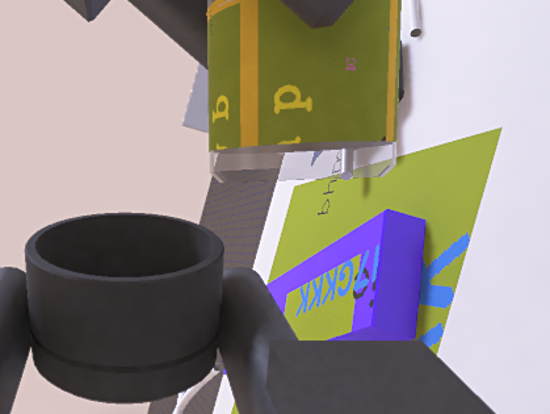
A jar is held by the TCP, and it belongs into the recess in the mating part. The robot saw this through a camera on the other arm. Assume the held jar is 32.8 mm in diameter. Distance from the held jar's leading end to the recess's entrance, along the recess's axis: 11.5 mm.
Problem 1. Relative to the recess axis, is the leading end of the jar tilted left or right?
right
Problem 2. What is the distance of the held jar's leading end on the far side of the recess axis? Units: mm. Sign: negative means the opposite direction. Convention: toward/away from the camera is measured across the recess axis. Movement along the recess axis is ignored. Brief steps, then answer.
Leading end at [298, 179], recess at [124, 241]
Gap along the axis ≈ 11.5 mm
Pushed straight in, it lands at [291, 238]
Its miss has a component of 11.9 px farther from the camera
Scale that way ≈ 1.78 px/mm
Offset = 11.9 / 1.78 = 6.7 mm
So: 6.7
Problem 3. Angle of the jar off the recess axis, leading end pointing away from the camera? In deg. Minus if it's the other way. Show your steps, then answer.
If it were straight, the jar would be seen about 76° from end-on
It's seen about 90° from end-on
Its rear end leans 90 - 76 = 14° farther from the camera, so its leading end points closer to the camera
So: -14
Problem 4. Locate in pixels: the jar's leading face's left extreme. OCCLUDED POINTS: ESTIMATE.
[220, 182]
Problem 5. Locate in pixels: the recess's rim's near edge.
[109, 277]
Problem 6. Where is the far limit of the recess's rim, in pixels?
[136, 214]
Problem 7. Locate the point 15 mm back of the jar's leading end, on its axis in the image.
[299, 96]
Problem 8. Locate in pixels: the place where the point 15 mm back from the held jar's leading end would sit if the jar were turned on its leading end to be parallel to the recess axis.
[308, 95]
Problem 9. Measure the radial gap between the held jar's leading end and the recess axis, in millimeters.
32.4
